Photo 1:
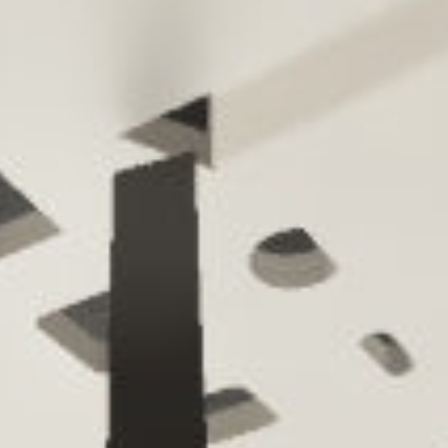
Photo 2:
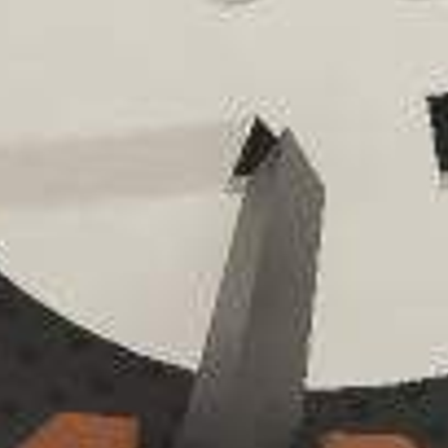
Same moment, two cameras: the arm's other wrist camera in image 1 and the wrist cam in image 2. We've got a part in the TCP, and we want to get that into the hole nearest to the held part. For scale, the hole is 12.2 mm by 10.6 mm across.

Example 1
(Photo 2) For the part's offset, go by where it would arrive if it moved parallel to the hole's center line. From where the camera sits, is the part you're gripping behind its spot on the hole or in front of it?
In front
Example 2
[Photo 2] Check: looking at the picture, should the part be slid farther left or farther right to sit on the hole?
Farther left
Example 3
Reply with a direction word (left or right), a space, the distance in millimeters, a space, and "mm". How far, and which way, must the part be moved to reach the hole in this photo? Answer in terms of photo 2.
left 2.4 mm
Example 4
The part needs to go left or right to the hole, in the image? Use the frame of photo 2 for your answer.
Left
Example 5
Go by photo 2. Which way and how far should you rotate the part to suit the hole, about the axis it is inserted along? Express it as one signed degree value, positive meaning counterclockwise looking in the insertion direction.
+10°
